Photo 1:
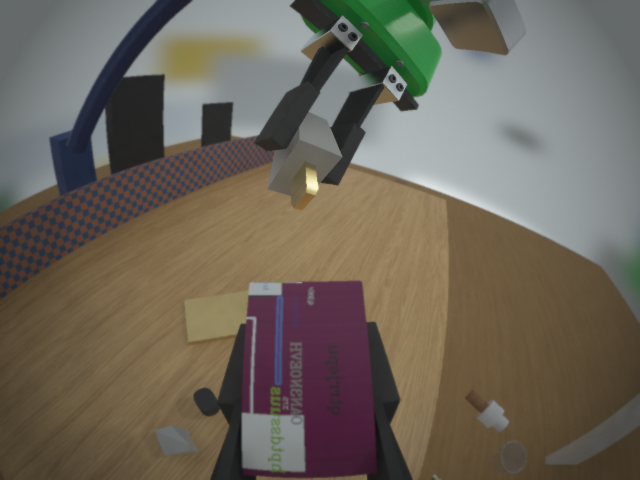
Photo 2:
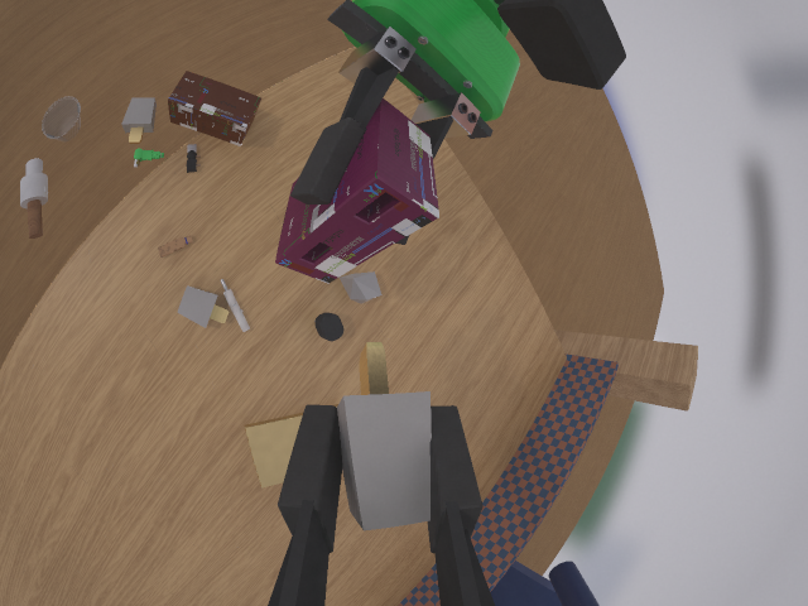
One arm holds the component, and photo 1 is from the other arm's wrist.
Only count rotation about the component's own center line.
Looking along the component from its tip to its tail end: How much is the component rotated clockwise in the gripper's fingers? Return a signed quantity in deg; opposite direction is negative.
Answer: -13
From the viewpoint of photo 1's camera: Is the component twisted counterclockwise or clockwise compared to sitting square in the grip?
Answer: counterclockwise
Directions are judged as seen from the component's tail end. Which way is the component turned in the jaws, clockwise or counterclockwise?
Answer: clockwise
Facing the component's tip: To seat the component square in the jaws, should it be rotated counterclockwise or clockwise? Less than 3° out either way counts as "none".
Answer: clockwise
